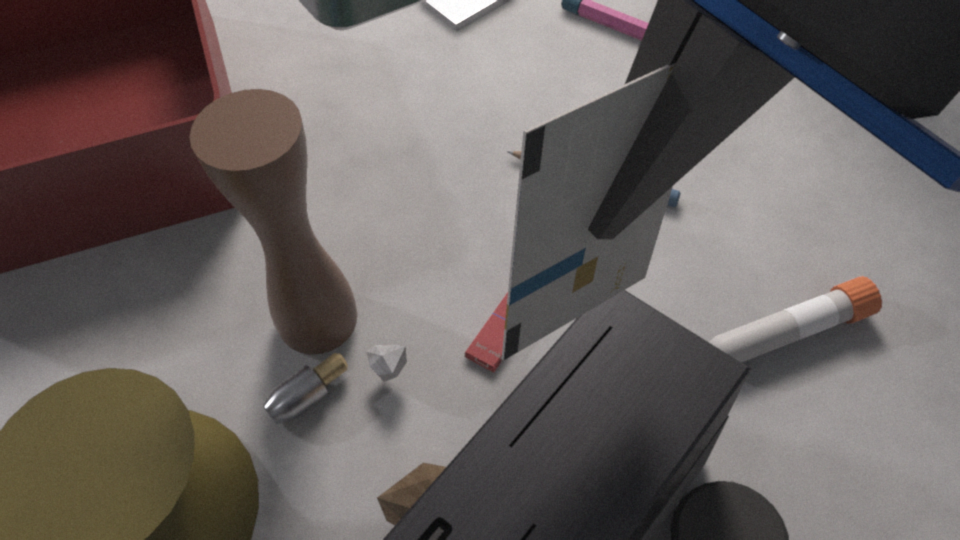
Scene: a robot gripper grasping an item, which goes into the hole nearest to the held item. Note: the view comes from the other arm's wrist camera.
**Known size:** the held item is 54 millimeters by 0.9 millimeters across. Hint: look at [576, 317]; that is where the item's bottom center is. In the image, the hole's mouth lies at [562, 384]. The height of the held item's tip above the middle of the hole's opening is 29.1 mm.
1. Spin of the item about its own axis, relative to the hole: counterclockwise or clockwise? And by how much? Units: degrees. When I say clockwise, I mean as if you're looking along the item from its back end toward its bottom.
Clockwise, 15 deg
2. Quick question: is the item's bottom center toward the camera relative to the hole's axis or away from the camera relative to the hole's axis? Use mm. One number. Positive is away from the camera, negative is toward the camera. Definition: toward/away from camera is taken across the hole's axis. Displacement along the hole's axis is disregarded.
+8
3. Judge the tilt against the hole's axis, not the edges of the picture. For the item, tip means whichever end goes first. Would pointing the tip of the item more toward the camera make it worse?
Yes
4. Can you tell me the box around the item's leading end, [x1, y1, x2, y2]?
[505, 278, 641, 359]
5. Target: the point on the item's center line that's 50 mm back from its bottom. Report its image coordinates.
[600, 200]
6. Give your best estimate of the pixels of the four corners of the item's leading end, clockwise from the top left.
[505, 356], [639, 278], [641, 280], [507, 359]
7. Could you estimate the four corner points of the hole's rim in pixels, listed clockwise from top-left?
[608, 327], [611, 329], [513, 445], [510, 442]
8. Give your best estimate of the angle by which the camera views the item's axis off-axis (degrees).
36 deg
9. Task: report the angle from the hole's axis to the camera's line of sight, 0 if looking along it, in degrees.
27 deg
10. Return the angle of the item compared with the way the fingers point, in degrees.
34 deg
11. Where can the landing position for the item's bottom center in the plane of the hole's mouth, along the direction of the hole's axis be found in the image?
[570, 363]
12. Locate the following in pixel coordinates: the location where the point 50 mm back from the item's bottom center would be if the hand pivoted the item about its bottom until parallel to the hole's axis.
[588, 212]
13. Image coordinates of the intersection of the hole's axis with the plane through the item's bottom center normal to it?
[567, 338]
